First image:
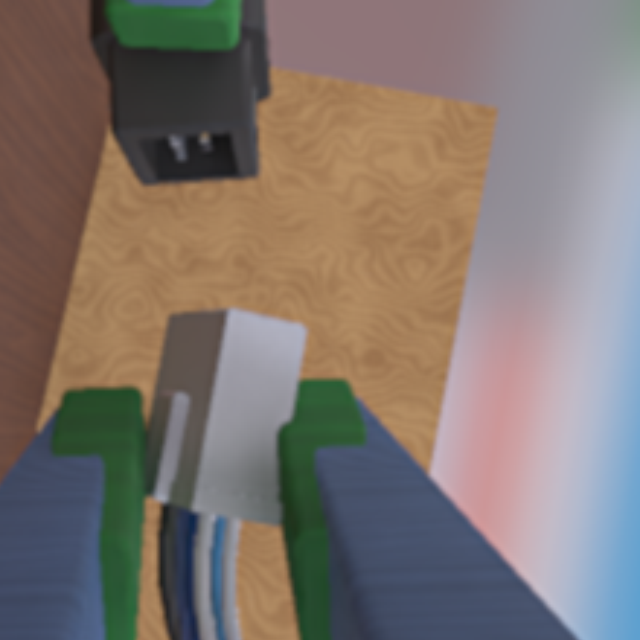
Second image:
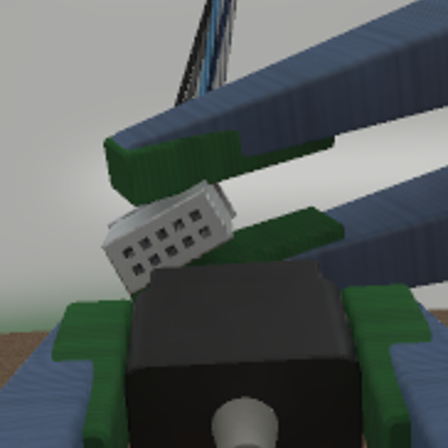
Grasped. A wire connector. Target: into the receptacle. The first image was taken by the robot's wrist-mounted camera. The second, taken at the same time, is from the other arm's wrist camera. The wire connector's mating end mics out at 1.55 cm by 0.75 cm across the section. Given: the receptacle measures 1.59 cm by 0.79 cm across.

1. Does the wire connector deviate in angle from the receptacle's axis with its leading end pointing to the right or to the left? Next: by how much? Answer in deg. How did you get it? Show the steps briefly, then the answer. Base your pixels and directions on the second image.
Leading end at (166, 242)
10 mm back along its center line: (170, 228)
If it were straight, that would be at (169, 211)
The difference has a component of 1.1 px to the right
At about 7.2 px/mm, that's 1.1 / 7.2 = 0.2 mm
Its back end leans asin(0.2 / 10) = 1° that way, so its leading end points to the left
=> left, 1°
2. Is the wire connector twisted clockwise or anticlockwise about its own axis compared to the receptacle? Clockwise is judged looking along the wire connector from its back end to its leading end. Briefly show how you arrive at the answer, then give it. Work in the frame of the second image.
Across its leading end, its midline runs from (115, 271) to (218, 213)
Matched to the receptacle, that would run from (107, 246) to (226, 239)
So it's rolled about 26° clockwise
=> clockwise
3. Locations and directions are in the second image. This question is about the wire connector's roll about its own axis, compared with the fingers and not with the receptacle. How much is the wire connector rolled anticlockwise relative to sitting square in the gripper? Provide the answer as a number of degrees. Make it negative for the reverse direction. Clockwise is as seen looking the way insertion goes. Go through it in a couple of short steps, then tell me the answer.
Across its leading end, its midline runs from (115, 271) to (218, 213)
Square in the fingers, that would run from (107, 250) to (226, 234)
So it's rolled about 22° clockwise
=> -22
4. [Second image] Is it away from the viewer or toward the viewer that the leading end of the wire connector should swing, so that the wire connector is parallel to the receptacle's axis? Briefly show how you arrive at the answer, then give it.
Leading end at (166, 242)
10 mm back along its center line: (170, 228)
If it were straight, that would be at (169, 211)
The difference has a component of 15.5 px away from the viewer
At about 6.62 px/mm, that's 15.5 / 6.62 = 2.3 mm
Its back end leans asin(2.3 / 10) = 13° that way, so its leading end points toward the viewer
=> away
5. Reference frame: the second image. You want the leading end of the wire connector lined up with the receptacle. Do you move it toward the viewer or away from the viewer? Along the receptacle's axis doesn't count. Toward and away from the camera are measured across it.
away
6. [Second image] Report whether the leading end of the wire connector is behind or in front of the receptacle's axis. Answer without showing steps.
in front
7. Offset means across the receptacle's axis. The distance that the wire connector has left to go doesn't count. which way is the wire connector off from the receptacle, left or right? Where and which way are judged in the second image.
left
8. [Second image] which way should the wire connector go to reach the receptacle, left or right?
right
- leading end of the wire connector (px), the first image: (234, 318)
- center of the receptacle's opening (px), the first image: (191, 159)
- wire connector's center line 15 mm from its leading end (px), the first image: (204, 480)
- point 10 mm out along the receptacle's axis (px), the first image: (196, 270)
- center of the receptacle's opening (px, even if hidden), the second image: (237, 307)
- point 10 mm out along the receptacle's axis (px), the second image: (234, 268)
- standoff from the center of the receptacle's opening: 13.3 mm
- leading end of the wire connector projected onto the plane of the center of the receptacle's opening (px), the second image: (163, 290)
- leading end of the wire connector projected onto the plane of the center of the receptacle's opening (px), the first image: (226, 178)
